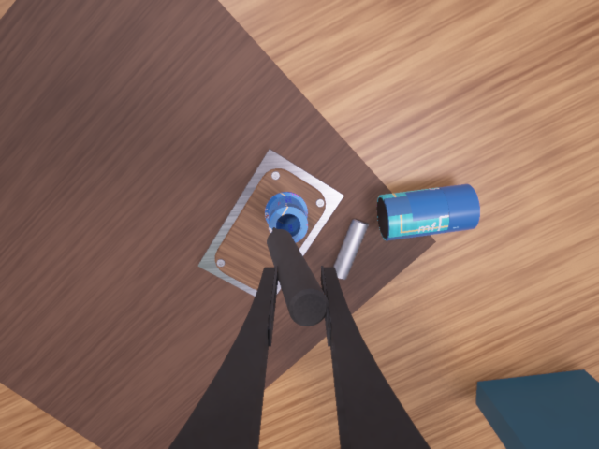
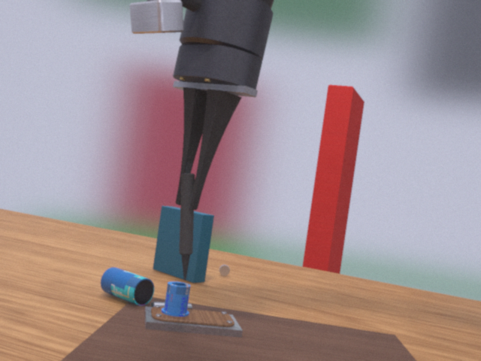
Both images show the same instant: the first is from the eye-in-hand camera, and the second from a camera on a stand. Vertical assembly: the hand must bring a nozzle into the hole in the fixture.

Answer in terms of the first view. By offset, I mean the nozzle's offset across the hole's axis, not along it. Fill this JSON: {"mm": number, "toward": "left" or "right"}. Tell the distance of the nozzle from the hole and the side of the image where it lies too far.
{"mm": 7.2, "toward": "left"}
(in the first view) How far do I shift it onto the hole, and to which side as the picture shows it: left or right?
7.2 mm to the right
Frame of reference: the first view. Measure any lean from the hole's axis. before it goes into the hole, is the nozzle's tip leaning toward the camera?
no
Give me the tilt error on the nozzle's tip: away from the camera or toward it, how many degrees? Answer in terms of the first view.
Away from the camera, 3°
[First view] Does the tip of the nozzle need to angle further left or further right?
Further right
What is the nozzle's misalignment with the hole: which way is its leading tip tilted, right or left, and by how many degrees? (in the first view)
Left, 6 degrees
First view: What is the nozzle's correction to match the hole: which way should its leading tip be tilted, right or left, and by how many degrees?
Right, 6 degrees
